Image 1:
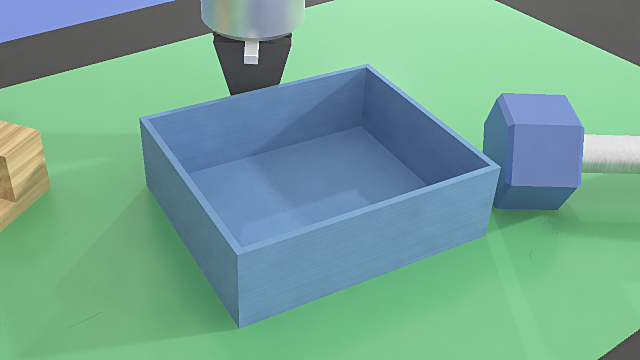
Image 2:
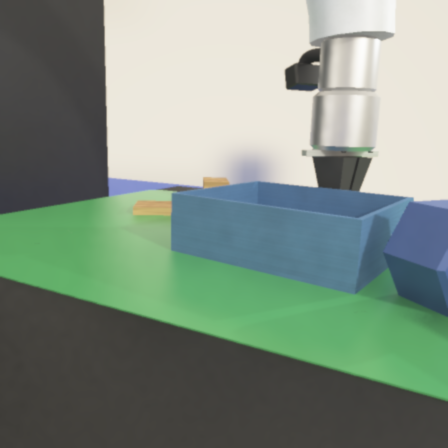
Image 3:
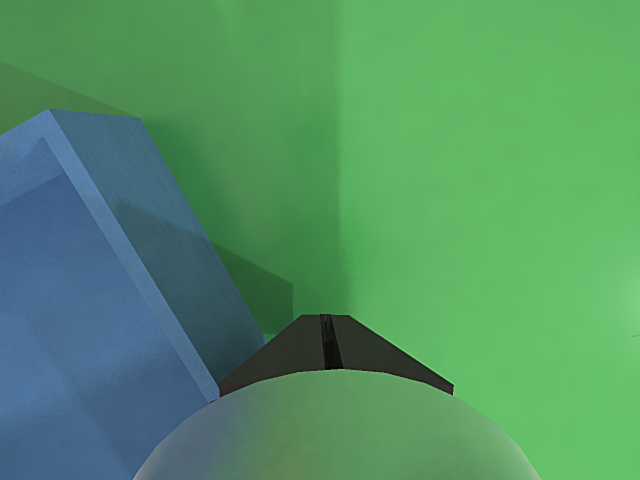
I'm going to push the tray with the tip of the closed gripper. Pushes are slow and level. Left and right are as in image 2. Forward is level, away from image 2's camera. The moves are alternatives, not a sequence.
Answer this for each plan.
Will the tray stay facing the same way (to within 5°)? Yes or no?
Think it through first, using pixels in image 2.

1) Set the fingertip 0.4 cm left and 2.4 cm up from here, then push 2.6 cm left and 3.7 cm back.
Center of mass: [293, 232]
Path: [334, 201] to [315, 206]
Looking along the push, its line passes 0.1 cm left of the center of mass.
That leaves almost no lever to turn it.
Answer: Yes

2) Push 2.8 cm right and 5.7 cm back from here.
Center of mass: [293, 232]
Path: [335, 224] to [382, 238]
Looking along the push, its line passes 8.0 cm left of the center of mass.
Pushing on the left turns it clockwise.
Answer: No

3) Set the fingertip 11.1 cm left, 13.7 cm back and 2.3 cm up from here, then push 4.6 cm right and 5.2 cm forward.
Center of mass: [293, 232]
Path: [231, 228] to [285, 216]
Looking along the push, its line passes 0.3 cm right of the center of mass.
That leaves almost no lever to turn it.
Answer: Yes

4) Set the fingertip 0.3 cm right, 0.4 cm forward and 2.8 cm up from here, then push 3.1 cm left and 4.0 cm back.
Center of mass: [293, 232]
Path: [339, 197] to [317, 202]
Looking along the push, its line passes 0.1 cm left of the center of mass.
That leaves almost no lever to turn it.
Answer: Yes
